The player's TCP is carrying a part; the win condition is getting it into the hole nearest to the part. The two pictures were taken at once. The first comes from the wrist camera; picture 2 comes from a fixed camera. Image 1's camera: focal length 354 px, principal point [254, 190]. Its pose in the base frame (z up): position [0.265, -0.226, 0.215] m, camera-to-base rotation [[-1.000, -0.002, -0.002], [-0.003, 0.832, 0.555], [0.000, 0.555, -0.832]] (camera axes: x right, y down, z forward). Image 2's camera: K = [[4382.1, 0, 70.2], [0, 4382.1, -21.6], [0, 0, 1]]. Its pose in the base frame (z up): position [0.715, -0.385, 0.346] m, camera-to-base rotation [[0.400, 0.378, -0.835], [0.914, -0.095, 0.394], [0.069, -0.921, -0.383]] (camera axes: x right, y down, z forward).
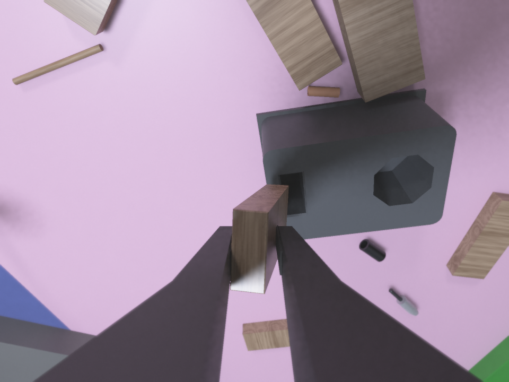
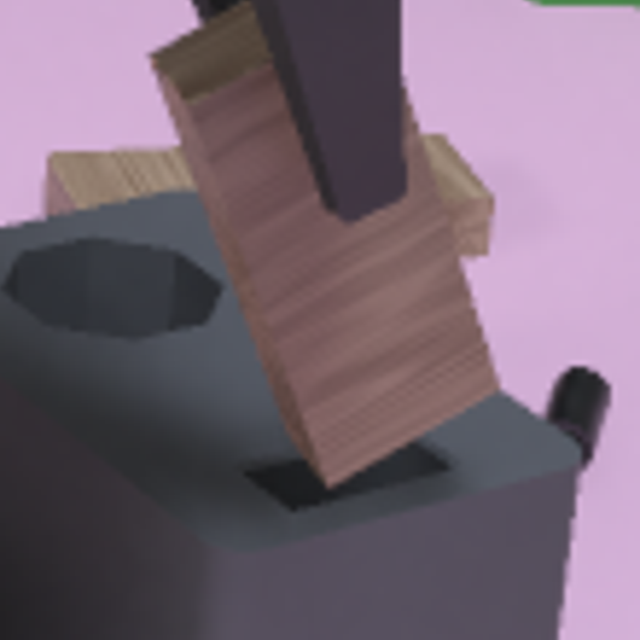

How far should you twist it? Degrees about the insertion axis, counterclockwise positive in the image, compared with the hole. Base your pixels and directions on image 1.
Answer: +8.9
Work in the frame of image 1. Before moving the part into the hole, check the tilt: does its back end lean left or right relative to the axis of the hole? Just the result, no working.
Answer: Left
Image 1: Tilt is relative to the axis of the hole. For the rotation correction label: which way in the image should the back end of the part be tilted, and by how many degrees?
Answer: Right, 6.4°
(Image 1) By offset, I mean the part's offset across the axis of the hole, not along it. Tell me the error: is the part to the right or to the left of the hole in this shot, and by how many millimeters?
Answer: To the left, 10.4 millimeters
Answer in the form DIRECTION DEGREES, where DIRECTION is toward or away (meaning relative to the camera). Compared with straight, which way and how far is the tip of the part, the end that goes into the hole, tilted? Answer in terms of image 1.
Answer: away 27.5
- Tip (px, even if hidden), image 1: [276, 210]
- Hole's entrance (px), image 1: [293, 195]
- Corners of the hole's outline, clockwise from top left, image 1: [279, 176], [302, 173], [306, 213], [285, 216]
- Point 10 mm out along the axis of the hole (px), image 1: [295, 206]
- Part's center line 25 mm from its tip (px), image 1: [270, 219]
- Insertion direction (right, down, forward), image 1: [0.00, -0.55, 0.83]
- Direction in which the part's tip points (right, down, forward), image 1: [0.18, -0.12, 0.98]
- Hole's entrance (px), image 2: [349, 465]
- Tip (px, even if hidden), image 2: [395, 414]
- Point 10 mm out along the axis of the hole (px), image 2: [356, 402]
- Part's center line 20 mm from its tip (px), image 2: [362, 319]
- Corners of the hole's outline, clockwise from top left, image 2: [241, 467], [403, 425], [456, 464], [293, 507]
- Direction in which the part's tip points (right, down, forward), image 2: [0.27, 0.70, 0.66]
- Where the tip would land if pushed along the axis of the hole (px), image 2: [385, 500]
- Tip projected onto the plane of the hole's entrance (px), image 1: [275, 196]
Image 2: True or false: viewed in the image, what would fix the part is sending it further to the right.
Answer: False
